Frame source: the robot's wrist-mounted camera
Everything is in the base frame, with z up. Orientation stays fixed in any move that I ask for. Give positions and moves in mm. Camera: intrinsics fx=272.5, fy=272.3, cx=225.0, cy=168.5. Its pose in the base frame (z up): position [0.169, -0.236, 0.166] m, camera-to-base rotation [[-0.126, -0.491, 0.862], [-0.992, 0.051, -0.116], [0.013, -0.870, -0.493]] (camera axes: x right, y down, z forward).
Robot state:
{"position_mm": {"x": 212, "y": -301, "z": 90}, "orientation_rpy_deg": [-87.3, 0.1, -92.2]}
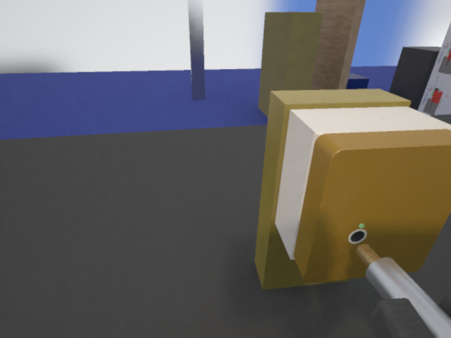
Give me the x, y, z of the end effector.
{"x": 212, "y": -301, "z": 90}

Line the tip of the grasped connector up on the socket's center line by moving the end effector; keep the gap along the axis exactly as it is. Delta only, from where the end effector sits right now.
{"x": 0, "y": -2, "z": 1}

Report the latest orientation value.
[-87.3, 0.1, -92.2]
